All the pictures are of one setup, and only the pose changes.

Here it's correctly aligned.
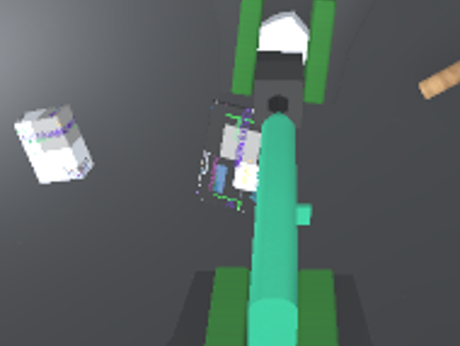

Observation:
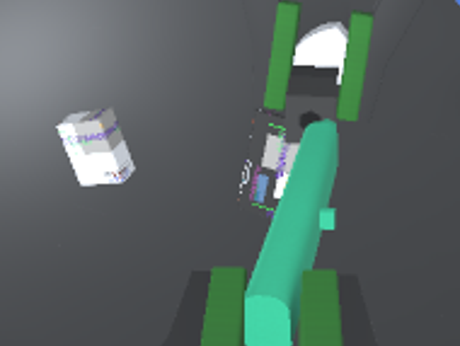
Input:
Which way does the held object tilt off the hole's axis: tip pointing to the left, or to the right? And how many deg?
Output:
5° right

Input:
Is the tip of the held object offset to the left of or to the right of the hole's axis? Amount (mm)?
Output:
4.9 mm right

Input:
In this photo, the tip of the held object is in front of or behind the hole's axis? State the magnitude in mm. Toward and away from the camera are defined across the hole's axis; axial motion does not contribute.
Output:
0.9 mm in front

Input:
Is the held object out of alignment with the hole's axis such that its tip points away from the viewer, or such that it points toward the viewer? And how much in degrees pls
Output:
0°
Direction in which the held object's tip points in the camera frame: [0.26, -0.34, 0.90]
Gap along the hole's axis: 4.3 mm

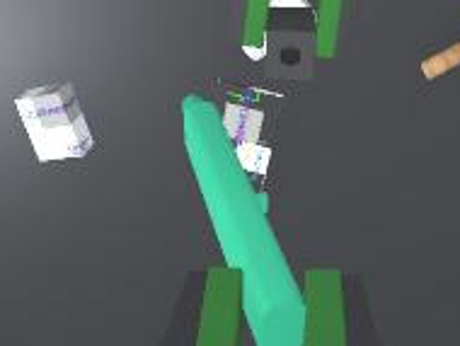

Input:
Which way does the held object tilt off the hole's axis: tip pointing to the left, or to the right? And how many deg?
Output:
19° left

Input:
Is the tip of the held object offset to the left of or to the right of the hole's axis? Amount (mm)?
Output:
25.8 mm left

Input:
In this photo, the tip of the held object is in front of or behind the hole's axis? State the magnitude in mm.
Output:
9.2 mm behind

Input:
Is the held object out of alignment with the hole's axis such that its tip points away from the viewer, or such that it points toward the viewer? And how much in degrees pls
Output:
3° toward
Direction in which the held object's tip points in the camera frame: [-0.24, -0.44, 0.87]
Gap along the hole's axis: 21.0 mm

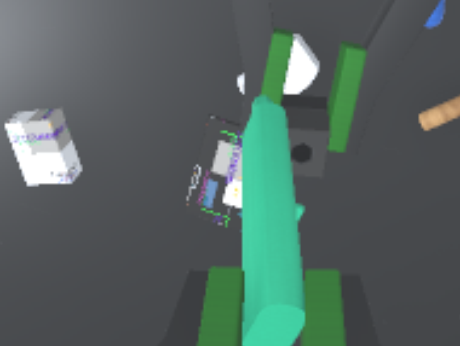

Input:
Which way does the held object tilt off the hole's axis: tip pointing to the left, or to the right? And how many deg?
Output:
3° left

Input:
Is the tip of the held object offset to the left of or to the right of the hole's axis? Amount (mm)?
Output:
11.2 mm left

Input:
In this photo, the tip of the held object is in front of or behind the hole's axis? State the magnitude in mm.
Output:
16.6 mm in front

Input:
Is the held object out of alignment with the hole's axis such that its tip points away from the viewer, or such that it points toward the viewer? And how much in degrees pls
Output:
4° toward
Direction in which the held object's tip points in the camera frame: [0.02, -0.44, 0.90]
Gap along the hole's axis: 1.2 mm

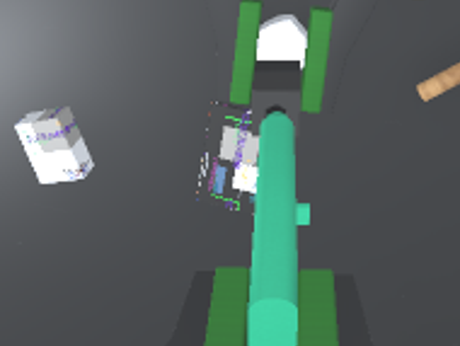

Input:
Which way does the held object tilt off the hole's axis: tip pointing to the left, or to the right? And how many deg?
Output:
0°

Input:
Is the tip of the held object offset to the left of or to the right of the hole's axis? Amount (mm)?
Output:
0.3 mm right

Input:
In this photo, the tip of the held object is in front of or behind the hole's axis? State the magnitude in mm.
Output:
4.4 mm in front

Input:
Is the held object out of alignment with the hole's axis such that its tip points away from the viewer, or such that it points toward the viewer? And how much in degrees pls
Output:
0°
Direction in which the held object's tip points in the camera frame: [0.07, -0.37, 0.93]
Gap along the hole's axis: 11.3 mm

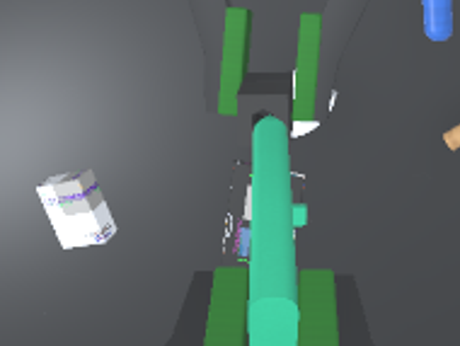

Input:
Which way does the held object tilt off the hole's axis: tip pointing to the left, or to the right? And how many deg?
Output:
6° left

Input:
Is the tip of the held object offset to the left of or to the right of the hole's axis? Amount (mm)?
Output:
1.9 mm right

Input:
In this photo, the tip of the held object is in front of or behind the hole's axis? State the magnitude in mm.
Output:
0.1 mm behind

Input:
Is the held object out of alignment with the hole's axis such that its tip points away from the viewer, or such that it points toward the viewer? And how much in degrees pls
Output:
5° toward
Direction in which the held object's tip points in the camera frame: [0.05, -0.35, 0.93]
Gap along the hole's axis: 0.5 mm

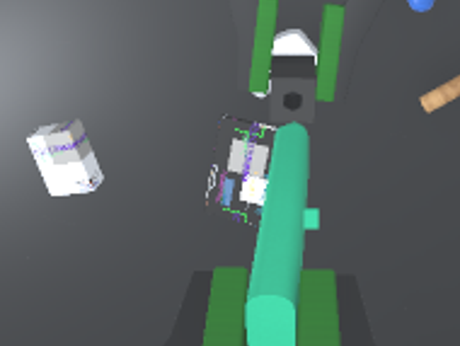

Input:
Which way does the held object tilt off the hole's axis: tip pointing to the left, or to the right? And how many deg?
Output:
3° right

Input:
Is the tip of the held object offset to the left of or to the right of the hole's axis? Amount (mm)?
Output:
0.2 mm right

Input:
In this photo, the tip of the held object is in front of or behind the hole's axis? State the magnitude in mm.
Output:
2.3 mm in front

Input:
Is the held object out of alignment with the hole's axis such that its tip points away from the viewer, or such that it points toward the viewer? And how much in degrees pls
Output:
0°
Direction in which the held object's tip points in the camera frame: [0.14, -0.33, 0.93]
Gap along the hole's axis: 26.1 mm

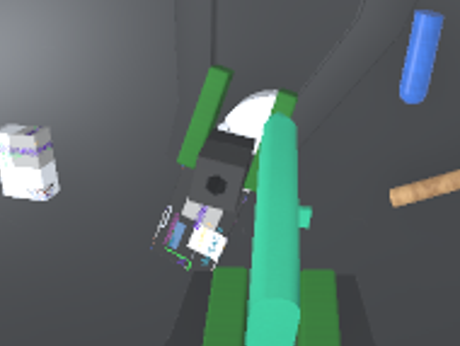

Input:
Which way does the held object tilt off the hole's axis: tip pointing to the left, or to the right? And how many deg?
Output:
7° left

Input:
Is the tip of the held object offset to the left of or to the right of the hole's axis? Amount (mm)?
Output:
10.2 mm right

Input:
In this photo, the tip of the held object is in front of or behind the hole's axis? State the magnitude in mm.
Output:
26.4 mm in front

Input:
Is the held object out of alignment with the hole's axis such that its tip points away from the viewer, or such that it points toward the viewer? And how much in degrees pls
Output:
4° toward
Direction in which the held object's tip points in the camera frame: [0.08, -0.37, 0.93]
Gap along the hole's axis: 0.5 mm
